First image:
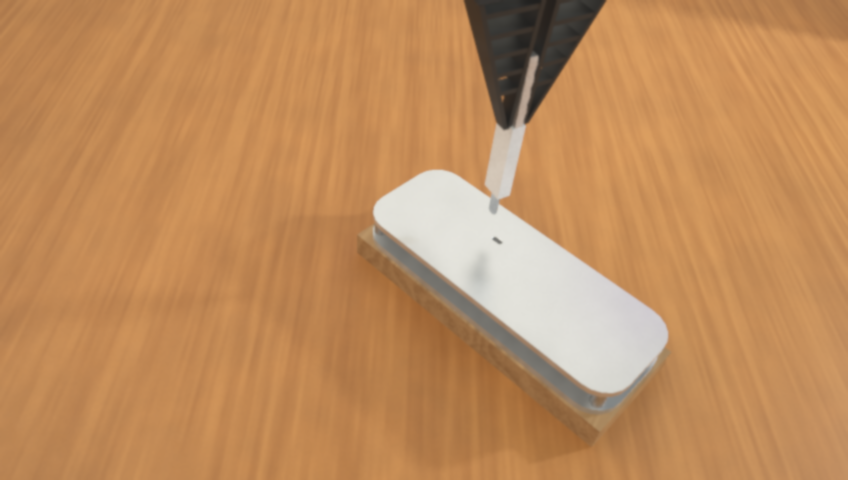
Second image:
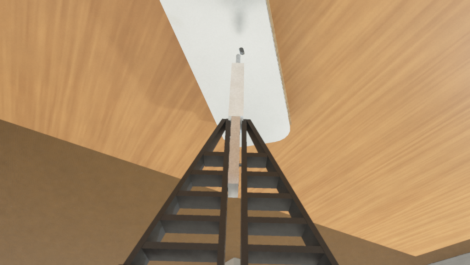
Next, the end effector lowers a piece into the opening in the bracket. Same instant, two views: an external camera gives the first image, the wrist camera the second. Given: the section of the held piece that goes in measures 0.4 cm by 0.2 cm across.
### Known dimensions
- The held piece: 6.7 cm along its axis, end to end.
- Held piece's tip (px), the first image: [492, 211]
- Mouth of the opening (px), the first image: [497, 240]
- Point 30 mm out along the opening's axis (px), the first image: [510, 180]
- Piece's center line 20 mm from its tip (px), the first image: [501, 170]
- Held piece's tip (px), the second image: [238, 56]
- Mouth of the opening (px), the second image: [241, 51]
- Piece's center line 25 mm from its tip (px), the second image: [236, 93]
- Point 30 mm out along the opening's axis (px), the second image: [241, 90]
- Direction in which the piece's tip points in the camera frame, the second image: [0.03, -0.74, 0.67]
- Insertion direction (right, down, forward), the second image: [0.03, -0.73, 0.68]
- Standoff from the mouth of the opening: 11.8 mm
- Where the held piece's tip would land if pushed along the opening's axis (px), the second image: [238, 43]
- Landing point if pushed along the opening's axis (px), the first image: [487, 234]

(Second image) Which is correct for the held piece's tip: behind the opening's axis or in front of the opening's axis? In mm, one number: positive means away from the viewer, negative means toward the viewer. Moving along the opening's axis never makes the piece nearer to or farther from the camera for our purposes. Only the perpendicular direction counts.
-4.3

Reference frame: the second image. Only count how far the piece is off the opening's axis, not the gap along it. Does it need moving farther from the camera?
Yes.

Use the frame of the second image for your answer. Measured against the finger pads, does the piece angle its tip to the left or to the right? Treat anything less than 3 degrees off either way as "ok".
ok
